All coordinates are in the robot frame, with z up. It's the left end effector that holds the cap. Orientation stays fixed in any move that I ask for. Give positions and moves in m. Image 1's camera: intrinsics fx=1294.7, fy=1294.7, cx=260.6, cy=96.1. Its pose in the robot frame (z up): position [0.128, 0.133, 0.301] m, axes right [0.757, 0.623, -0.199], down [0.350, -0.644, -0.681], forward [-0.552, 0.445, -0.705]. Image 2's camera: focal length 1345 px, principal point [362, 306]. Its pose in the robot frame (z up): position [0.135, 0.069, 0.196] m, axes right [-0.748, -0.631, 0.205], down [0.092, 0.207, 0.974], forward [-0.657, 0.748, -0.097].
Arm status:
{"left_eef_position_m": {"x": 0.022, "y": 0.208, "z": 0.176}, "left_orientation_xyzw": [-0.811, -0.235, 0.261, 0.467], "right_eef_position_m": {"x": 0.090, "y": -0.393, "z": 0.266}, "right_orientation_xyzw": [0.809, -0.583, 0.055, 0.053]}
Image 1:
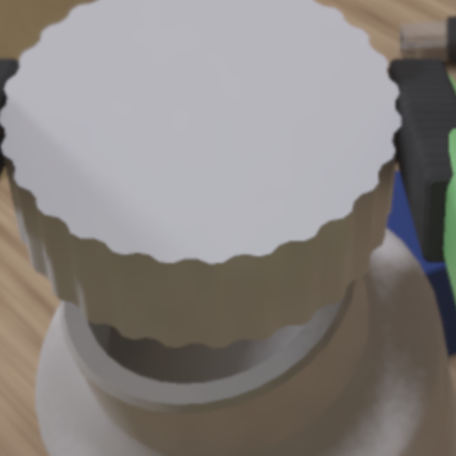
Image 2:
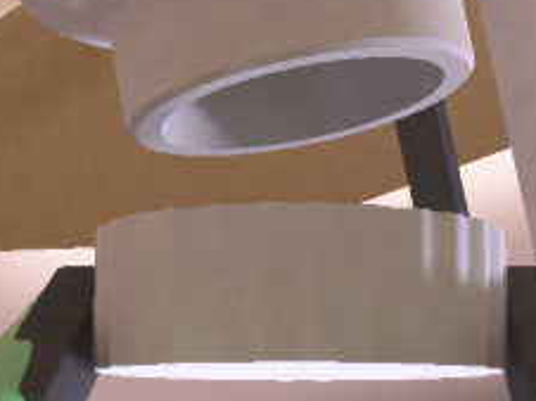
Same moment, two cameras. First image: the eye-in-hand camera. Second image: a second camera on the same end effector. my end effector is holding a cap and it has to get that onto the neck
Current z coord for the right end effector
0.266 m
